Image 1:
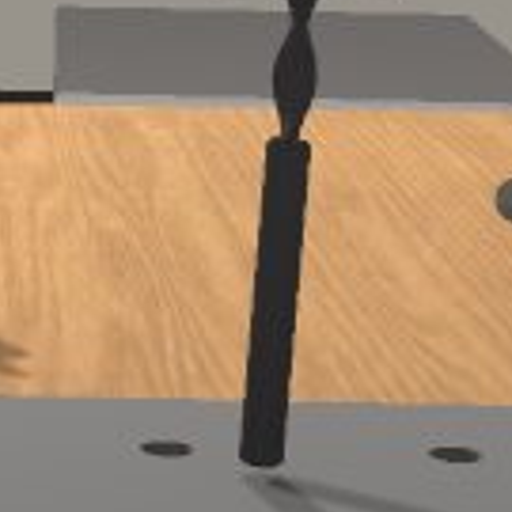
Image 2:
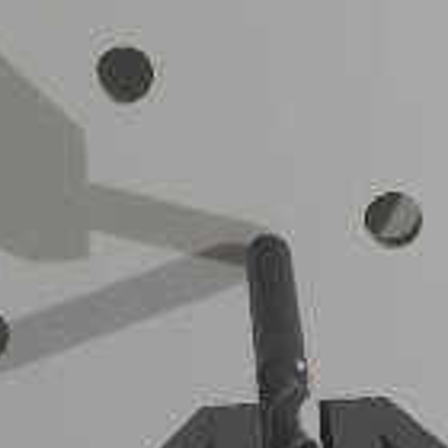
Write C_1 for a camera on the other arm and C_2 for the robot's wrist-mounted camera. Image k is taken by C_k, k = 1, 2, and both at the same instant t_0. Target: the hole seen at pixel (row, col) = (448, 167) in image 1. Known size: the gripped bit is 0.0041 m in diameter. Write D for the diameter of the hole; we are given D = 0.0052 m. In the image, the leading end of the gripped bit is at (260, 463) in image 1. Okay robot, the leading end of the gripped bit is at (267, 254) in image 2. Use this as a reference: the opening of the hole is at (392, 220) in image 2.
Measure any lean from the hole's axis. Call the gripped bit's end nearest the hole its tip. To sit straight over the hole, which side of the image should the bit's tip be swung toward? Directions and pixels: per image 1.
Right

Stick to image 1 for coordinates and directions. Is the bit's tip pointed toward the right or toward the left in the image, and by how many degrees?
Toward the left, 3°

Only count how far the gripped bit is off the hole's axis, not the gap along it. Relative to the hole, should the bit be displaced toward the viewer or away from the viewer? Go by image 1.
Away from the viewer

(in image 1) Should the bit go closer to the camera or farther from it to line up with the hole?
Farther

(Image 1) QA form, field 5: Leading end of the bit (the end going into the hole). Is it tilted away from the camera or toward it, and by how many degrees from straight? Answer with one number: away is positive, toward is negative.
-4°

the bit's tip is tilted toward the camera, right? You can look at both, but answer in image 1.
yes
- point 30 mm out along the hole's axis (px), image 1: (175, 133)
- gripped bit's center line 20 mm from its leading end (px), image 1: (279, 245)
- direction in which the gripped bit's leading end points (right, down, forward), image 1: [-0.08, 1.00, 0.05]
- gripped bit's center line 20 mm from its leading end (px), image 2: (277, 336)
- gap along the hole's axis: 1 mm
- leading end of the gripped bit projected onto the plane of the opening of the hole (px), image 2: (267, 251)
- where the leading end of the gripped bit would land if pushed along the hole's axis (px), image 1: (260, 476)

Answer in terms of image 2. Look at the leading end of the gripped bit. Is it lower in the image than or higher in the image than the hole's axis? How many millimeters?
3 mm lower

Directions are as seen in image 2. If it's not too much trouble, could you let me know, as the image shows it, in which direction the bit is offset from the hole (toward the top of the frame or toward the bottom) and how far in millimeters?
Toward the bottom of the frame, 3 mm
